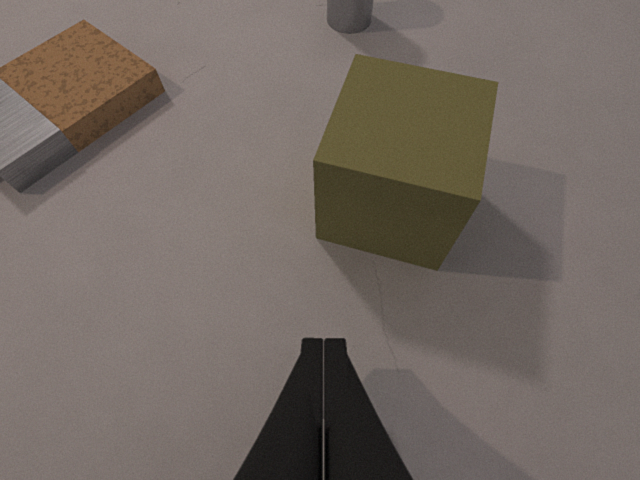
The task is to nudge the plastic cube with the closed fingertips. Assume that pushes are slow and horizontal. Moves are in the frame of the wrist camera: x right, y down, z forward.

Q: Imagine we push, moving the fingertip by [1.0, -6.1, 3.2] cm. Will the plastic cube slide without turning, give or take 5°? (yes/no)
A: no

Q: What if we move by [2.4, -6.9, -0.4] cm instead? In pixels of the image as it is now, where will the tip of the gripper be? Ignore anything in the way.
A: [419, 98]
